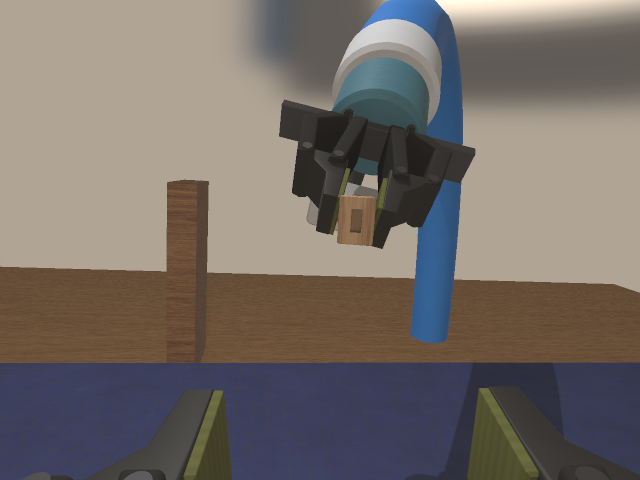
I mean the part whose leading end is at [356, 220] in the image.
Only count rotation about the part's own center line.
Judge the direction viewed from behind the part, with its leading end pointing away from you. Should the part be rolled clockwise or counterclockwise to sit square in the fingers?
Counterclockwise

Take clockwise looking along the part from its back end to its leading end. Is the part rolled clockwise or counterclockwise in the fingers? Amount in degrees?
Clockwise, 11°

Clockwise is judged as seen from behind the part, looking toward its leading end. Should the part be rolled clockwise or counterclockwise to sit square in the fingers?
Counterclockwise

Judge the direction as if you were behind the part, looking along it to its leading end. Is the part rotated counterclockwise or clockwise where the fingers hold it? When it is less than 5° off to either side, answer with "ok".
Clockwise
